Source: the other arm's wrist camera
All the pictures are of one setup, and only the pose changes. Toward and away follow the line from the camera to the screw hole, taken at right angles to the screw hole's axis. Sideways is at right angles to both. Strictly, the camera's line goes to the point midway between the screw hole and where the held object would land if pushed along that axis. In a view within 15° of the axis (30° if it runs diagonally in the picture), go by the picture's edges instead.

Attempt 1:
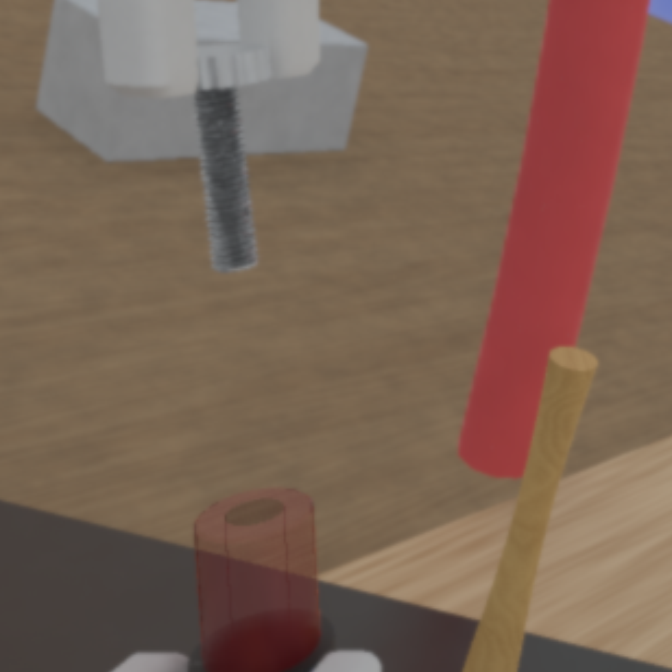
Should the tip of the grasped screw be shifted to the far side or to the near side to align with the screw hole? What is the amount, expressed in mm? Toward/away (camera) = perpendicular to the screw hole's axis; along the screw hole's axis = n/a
11.6 mm to the near side
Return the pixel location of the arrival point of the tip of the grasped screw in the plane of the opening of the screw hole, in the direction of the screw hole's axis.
(248, 469)

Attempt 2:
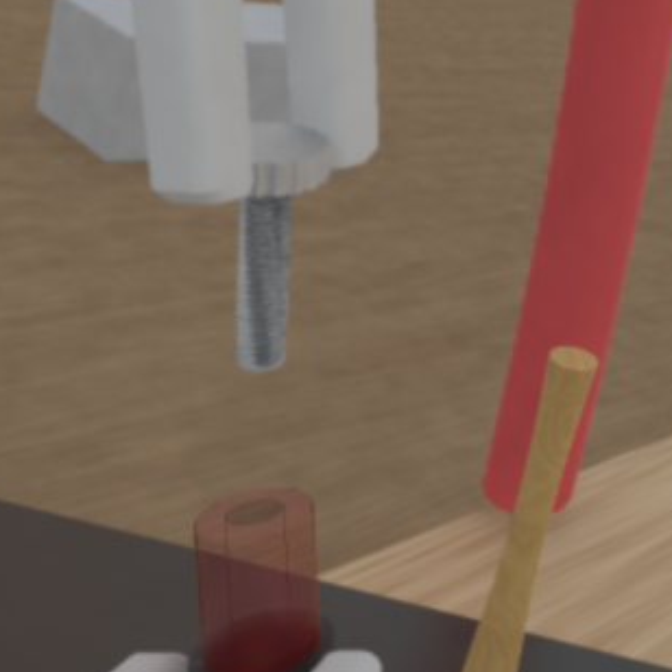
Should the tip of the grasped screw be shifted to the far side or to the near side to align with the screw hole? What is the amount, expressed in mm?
1.4 mm to the far side
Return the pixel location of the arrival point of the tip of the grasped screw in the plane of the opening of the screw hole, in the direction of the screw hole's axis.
(269, 514)

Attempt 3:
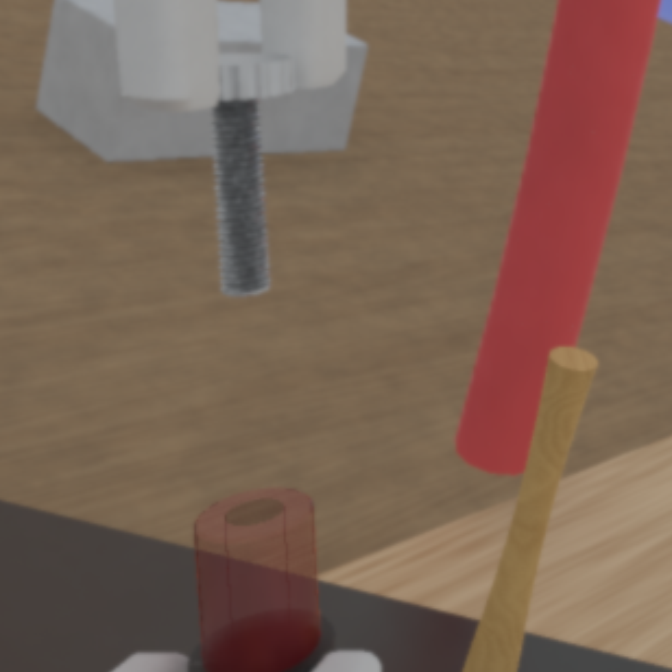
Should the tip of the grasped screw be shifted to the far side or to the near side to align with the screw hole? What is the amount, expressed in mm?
1.3 mm to the near side
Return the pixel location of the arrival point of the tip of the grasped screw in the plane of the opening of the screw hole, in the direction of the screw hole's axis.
(259, 506)
